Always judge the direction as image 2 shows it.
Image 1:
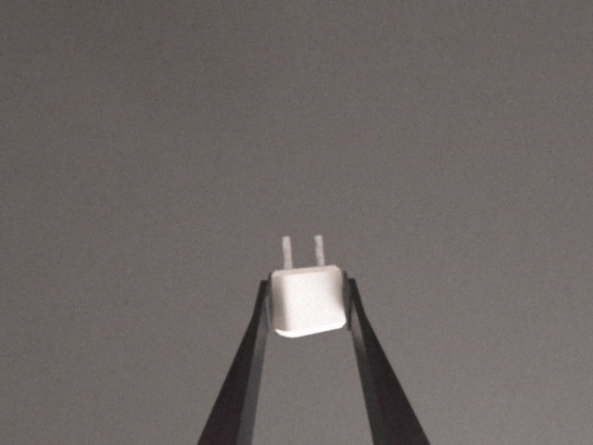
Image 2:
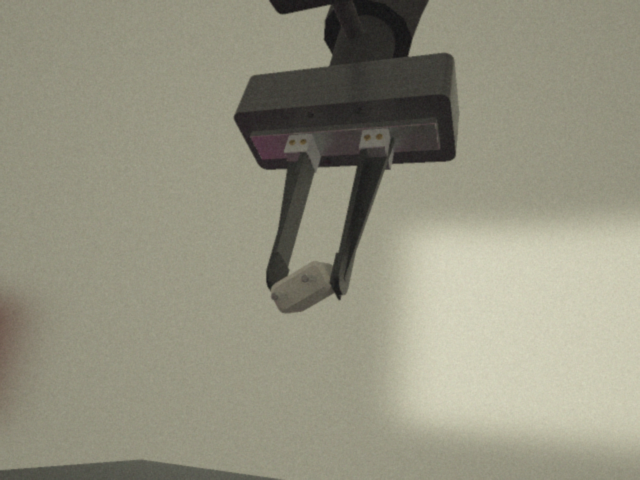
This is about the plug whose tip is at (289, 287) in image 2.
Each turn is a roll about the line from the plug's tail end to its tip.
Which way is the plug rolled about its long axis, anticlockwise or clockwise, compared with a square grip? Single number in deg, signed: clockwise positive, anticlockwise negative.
-31
